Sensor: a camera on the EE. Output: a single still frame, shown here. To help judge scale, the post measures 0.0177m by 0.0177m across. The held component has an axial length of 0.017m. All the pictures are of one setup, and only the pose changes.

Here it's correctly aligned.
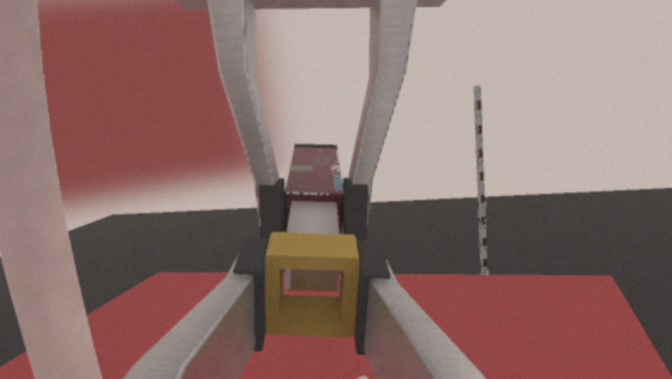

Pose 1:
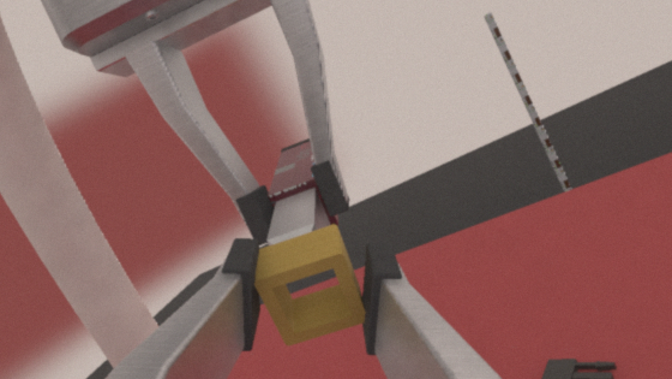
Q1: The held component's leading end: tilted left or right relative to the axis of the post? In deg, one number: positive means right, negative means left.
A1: -5
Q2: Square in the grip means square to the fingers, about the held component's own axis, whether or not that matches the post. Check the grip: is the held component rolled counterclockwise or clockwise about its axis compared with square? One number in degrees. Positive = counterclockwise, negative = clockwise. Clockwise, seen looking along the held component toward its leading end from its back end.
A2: 21
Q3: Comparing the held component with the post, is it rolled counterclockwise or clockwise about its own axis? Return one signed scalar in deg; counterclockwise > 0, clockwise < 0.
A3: -2
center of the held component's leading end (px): (309, 269)
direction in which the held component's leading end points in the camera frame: [-0.06, -0.50, 0.86]
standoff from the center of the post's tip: 11.2 mm

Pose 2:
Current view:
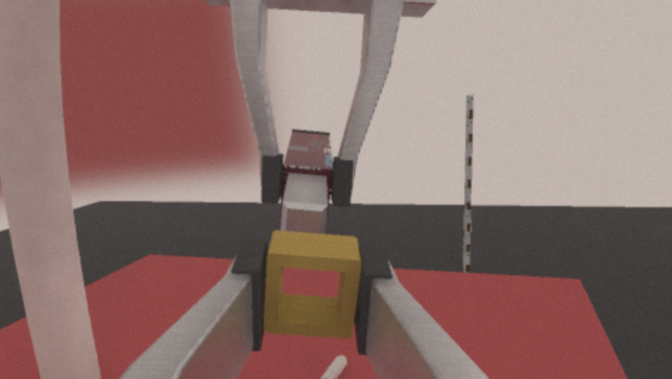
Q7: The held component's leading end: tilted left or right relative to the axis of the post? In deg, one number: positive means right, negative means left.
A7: 0
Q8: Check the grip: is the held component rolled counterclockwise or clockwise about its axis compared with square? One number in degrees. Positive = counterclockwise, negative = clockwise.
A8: -3
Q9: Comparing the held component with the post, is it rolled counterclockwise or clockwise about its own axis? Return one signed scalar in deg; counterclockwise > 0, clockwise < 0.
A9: 1
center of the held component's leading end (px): (311, 270)
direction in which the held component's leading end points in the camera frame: [0.02, -0.39, 0.92]
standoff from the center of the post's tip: 37.6 mm

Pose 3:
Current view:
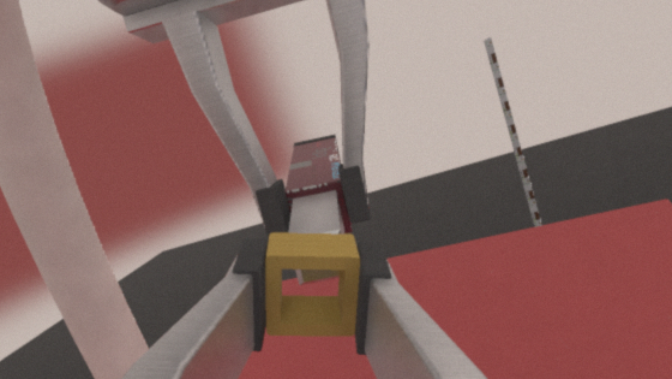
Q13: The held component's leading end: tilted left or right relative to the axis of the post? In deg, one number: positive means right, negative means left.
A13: -2
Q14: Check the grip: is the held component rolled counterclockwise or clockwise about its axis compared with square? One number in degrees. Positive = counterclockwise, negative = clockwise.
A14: 0
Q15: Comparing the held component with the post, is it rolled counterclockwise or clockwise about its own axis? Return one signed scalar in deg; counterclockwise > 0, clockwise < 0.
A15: -14
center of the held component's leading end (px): (310, 270)
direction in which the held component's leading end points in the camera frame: [-0.02, -0.39, 0.92]
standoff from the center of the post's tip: 4.3 mm

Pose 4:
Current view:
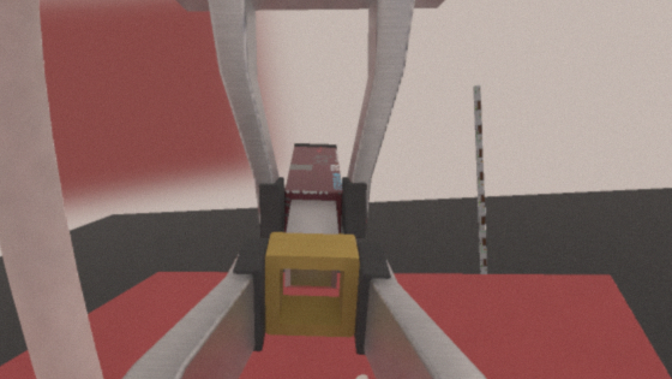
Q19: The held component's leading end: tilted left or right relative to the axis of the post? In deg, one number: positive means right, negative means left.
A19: 0
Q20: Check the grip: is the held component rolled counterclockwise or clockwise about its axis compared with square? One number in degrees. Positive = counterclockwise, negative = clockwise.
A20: 0
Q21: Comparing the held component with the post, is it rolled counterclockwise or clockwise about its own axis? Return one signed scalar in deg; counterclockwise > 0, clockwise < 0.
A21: 0
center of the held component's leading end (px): (311, 270)
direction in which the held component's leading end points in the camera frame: [0.01, -0.39, 0.92]
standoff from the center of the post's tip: 2.8 mm
